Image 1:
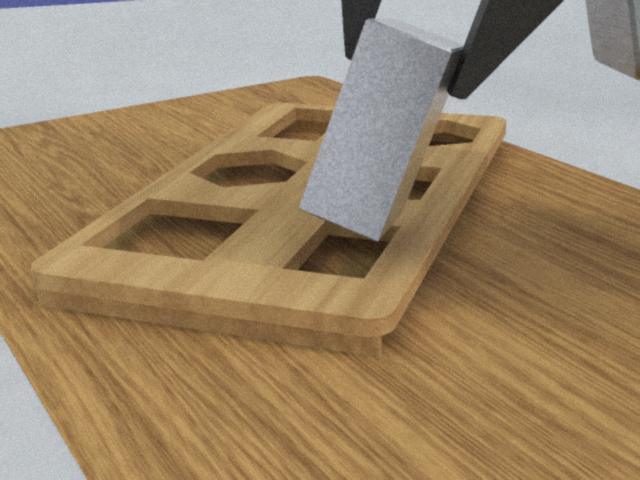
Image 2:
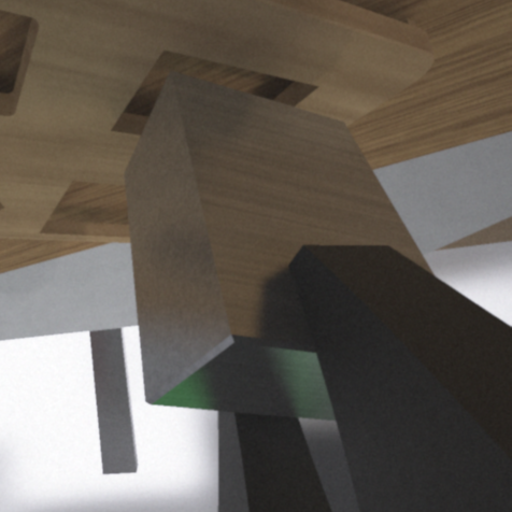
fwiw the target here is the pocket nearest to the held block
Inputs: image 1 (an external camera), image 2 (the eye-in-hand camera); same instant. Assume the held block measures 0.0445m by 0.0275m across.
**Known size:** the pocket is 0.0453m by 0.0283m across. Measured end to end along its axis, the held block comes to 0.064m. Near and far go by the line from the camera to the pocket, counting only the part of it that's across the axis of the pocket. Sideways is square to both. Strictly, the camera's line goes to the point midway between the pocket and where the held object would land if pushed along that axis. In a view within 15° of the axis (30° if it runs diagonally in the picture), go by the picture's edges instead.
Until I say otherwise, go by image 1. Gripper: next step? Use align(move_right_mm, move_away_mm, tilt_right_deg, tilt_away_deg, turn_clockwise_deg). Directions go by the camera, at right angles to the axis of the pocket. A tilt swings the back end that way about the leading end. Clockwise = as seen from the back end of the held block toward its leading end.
align(-3.1, 1.2, -21, -5, 3)
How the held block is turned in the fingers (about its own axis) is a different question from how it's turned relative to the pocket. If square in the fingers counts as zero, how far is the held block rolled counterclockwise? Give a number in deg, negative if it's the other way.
-14
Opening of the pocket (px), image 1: [344, 246]
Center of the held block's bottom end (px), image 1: [352, 212]
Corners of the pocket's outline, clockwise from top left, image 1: [327, 218], [401, 226], [364, 278], [282, 268]
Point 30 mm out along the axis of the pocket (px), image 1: [342, 164]
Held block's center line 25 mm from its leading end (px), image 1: [378, 144]
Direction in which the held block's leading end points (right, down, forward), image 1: [-0.33, 0.90, 0.30]
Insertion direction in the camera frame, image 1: [0.03, 0.92, 0.39]
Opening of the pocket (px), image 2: [209, 109]
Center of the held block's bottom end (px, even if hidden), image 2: [226, 147]
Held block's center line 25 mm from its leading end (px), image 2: [249, 220]
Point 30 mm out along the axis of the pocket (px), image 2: [227, 215]
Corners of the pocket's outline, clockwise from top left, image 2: [163, 49], [319, 86], [240, 149], [110, 130]
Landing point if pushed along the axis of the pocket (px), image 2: [218, 101]
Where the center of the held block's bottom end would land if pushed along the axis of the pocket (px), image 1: [353, 247]
